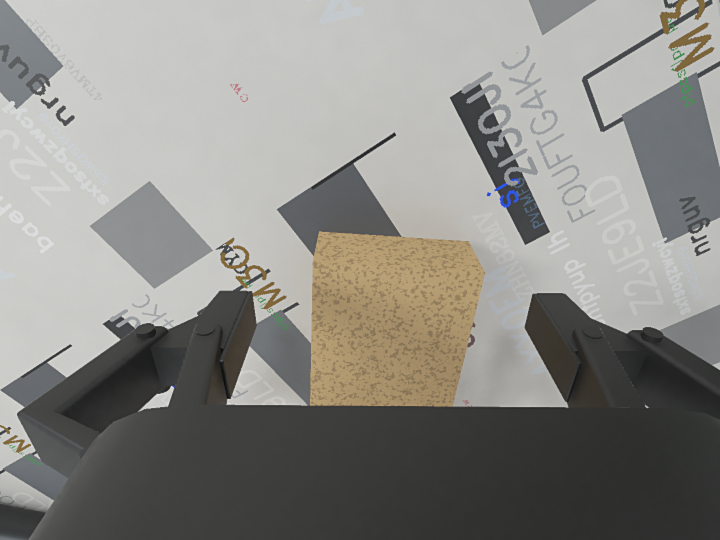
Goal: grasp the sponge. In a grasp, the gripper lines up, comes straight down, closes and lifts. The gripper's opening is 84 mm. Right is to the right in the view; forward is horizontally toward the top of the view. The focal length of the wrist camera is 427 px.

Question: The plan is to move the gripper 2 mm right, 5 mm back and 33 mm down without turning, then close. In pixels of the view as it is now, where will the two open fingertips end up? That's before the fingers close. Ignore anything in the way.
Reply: (281, 270) and (501, 272)

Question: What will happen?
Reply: It's held firmly, and lifts cleanly.

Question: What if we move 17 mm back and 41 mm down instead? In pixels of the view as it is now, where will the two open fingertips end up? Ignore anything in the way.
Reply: (281, 287) and (486, 289)

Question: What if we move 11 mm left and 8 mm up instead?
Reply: (212, 324) and (501, 326)
